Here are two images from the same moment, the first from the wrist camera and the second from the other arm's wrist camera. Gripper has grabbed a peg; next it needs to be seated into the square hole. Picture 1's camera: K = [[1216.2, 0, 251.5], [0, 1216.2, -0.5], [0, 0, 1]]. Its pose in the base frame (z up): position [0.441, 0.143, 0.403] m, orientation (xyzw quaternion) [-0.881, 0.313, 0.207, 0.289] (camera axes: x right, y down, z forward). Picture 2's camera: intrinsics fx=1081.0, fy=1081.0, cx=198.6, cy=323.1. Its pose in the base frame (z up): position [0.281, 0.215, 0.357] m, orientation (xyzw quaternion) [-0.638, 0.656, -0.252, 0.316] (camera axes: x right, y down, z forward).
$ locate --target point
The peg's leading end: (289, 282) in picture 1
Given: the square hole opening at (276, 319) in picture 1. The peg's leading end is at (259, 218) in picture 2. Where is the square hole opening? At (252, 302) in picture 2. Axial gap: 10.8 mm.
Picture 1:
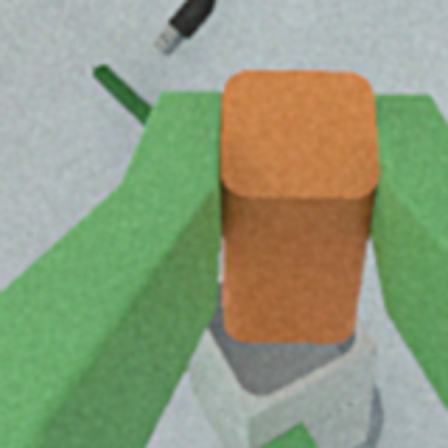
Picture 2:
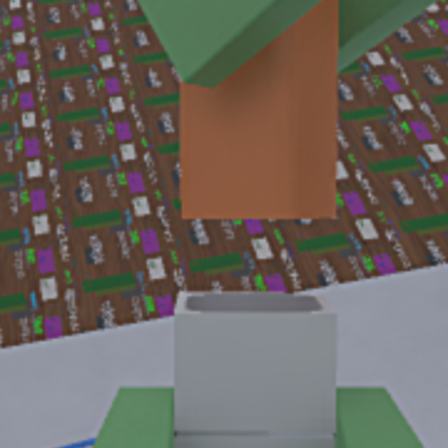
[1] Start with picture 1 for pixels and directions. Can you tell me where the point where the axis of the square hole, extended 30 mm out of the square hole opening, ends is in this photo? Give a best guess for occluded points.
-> (274, 203)
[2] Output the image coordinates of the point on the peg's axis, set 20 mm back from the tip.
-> (294, 197)
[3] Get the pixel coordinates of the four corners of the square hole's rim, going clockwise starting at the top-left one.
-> (190, 297), (300, 241), (366, 343), (250, 406)
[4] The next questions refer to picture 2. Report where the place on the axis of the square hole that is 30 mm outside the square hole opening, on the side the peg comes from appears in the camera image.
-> (254, 63)
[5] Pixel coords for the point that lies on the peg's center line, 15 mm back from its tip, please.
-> (259, 99)
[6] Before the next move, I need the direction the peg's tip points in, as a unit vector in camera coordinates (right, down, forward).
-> [0.00, 0.99, 0.12]
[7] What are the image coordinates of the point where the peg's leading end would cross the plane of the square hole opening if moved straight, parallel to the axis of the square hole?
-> (258, 301)
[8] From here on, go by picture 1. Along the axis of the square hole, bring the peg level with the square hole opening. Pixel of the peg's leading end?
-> (289, 320)
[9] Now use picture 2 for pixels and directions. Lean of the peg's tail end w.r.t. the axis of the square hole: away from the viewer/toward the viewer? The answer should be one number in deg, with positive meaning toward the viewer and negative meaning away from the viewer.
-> -2
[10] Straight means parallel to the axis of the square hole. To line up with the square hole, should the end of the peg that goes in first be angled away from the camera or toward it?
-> away
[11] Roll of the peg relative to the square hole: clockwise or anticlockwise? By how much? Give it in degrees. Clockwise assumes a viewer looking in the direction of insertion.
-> Clockwise, 29 deg
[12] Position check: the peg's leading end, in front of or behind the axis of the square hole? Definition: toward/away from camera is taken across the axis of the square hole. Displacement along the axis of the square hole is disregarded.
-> Behind
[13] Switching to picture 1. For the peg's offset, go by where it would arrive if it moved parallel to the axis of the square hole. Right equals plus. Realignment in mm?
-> -1.7 mm
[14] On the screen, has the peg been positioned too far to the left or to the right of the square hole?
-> It has been positioned too far to the right.
